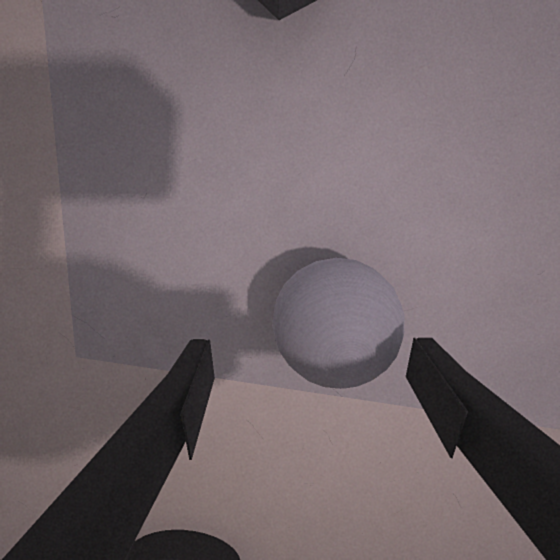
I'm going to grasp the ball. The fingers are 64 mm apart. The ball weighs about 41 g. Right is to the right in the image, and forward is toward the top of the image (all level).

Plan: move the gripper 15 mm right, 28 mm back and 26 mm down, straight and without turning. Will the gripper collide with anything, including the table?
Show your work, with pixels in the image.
Path of the gripper's tip: [310, 358] to [336, 371]
Height above the table: 49 mm to 23 mm
Nothing is in the way.
Answer: No.

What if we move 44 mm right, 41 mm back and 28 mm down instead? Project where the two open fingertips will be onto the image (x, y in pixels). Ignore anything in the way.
[326, 392] and [463, 391]
